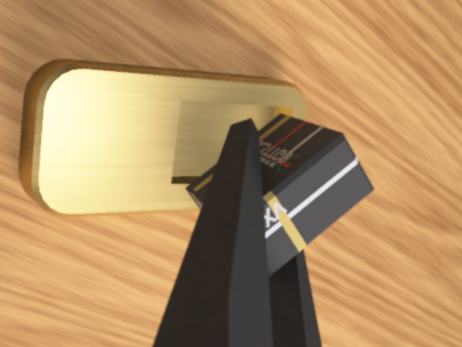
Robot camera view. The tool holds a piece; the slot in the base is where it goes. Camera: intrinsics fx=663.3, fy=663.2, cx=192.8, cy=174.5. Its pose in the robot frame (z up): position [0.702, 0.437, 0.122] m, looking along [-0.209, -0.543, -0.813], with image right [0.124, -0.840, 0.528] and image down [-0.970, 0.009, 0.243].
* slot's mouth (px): (234, 144)
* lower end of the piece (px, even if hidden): (247, 173)
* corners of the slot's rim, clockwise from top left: (180, 100), (293, 107), (281, 182), (170, 184)
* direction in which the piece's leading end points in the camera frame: [-0.34, -0.23, 0.91]
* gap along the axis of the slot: 3.8 mm
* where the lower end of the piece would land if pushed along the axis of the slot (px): (237, 169)
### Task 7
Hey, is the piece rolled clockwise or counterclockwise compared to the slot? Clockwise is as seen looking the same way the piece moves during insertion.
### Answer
counterclockwise
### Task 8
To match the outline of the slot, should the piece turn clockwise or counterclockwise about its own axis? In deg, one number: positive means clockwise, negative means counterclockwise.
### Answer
41
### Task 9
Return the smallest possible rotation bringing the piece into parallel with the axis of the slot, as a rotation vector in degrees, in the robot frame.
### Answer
[12, -1, 0]
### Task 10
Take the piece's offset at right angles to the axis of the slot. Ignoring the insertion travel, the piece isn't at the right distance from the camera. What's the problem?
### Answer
It's too far from the camera.
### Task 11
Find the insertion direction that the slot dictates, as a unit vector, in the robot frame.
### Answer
[0.00, 0.00, -1.00]
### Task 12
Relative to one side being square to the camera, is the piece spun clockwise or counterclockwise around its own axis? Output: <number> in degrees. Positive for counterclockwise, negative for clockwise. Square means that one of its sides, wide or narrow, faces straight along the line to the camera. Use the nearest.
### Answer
-25
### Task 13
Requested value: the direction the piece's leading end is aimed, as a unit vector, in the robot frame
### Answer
[-0.01, -0.21, -0.98]
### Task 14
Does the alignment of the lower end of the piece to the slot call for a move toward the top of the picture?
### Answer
yes
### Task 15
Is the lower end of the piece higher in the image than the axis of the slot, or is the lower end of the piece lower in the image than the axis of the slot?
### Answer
lower
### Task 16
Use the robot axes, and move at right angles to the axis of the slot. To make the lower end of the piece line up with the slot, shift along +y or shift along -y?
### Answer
+y
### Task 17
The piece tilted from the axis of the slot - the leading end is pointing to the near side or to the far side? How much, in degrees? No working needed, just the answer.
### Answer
far side, 12°
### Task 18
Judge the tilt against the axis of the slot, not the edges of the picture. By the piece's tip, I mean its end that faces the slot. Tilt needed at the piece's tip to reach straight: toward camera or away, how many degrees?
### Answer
Toward, 12°
